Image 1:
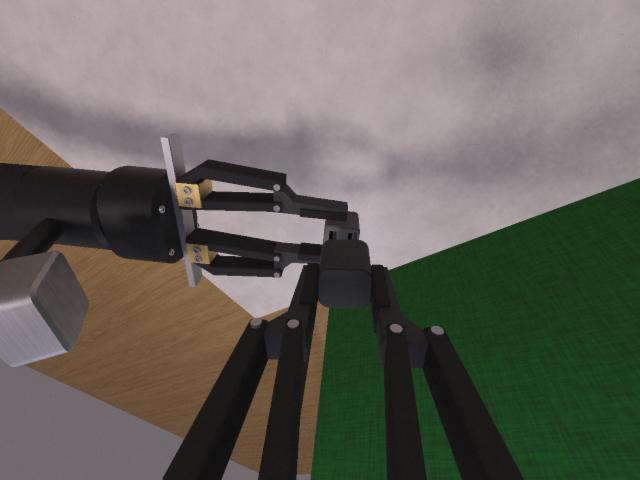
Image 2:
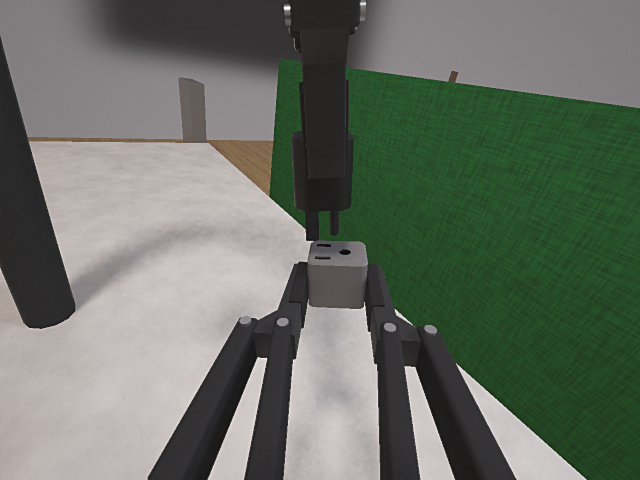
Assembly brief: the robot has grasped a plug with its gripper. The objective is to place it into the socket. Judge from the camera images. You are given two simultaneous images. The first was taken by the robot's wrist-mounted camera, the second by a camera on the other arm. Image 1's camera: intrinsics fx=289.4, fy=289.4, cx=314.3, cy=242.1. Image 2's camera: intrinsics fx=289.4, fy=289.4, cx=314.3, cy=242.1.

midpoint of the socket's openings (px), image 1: (339, 243)
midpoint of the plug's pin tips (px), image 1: (344, 242)
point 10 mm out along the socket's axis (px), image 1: (339, 251)
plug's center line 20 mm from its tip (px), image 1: (344, 259)
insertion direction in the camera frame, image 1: [0.09, -0.50, 0.86]
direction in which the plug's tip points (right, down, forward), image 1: [0.09, -0.50, 0.86]
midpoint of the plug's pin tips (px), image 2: (322, 234)
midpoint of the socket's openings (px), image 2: (333, 251)
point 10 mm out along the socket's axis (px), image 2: (333, 234)
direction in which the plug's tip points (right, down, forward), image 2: [0.01, 0.88, 0.48]
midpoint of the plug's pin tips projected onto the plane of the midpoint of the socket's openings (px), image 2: (322, 248)
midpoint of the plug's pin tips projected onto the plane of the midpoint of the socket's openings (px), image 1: (344, 236)

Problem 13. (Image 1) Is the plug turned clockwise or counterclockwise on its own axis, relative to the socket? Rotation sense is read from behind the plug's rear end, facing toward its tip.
counterclockwise

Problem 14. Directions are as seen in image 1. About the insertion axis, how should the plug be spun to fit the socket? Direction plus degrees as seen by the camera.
CW 6°

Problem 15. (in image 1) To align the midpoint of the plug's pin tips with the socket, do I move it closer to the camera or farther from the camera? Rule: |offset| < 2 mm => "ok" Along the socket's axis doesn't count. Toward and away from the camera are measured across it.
farther

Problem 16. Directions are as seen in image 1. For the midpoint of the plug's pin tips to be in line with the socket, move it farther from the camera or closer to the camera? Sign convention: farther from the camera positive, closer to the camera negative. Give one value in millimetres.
5

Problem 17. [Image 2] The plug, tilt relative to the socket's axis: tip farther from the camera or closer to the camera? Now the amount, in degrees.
0°
